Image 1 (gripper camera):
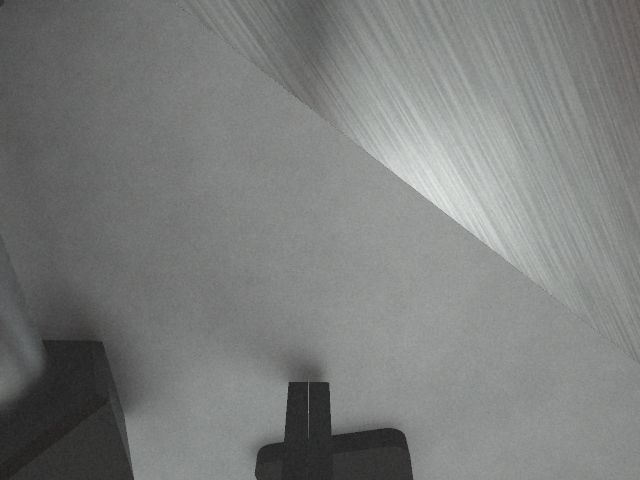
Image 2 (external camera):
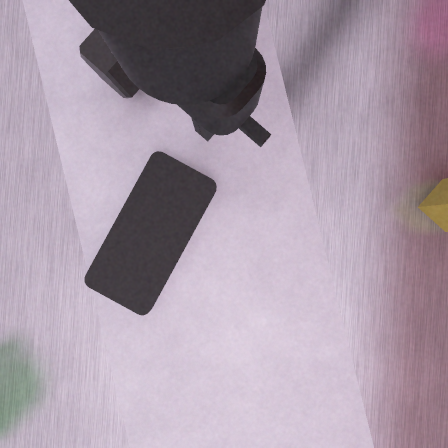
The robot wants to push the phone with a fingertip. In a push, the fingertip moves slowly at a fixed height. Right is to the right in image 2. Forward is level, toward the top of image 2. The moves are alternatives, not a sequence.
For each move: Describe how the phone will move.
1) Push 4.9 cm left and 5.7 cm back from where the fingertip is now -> It slides, and turns counterclockwise by about 10° (seen from above).
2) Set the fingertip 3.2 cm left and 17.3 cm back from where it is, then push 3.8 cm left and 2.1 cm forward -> It slides, and turns clockwise by about 15° (seen from above).
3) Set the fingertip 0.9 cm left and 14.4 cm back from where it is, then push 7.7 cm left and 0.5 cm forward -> It slides, and turns clockwise by about 30° (seen from above).
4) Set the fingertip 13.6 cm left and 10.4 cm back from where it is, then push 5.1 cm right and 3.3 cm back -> It slides, and turns counterclockwise by about 20° (seen from above).
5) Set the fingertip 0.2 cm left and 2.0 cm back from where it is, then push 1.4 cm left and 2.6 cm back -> It slides along with almost no turn.
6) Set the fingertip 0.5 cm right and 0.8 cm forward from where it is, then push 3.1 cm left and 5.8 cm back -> It slides along with almost no turn.
